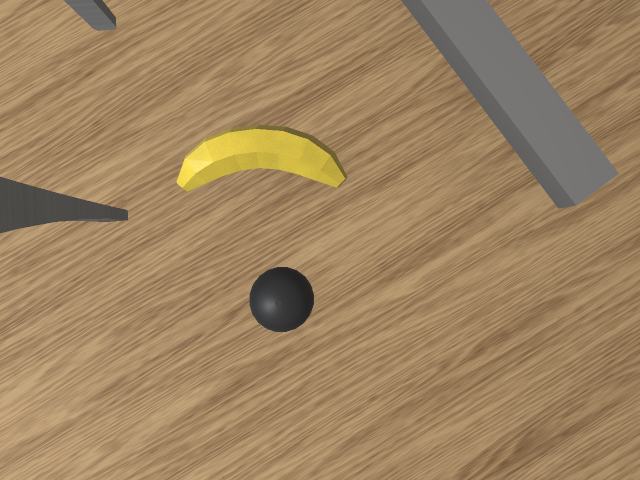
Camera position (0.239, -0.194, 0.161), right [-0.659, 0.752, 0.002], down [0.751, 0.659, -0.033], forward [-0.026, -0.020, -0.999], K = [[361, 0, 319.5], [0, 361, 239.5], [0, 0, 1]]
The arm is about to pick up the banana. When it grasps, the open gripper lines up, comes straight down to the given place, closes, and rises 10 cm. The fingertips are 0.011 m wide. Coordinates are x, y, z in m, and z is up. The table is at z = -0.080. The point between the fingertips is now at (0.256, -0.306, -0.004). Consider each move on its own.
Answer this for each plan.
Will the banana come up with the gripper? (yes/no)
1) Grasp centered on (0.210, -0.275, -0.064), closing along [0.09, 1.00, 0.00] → no
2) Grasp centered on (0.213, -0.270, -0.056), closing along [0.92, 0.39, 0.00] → no
